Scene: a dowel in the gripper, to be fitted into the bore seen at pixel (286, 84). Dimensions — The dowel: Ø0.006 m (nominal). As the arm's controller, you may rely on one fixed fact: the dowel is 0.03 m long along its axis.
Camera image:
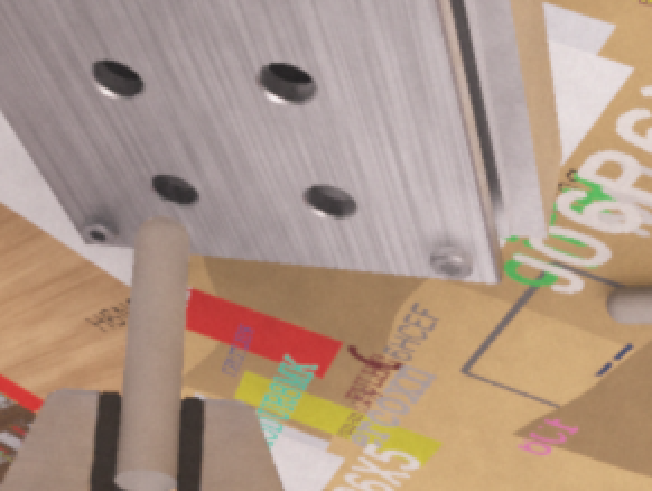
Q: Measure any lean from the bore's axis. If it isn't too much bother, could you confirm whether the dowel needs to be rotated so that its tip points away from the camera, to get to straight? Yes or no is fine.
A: No
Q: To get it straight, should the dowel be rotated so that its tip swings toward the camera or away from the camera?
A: Toward the camera
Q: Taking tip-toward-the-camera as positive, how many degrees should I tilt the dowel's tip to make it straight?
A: 4 degrees
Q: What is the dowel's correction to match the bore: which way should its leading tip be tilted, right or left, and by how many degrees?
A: Right, 15 degrees
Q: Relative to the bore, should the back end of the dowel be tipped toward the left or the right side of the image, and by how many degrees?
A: Toward the left side, 15 degrees
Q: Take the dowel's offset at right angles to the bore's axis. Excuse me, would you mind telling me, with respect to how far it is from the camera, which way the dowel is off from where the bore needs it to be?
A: Too far from the camera
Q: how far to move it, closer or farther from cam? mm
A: closer, 3.7 mm
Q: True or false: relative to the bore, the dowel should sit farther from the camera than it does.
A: False
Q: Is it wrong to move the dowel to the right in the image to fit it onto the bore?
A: No
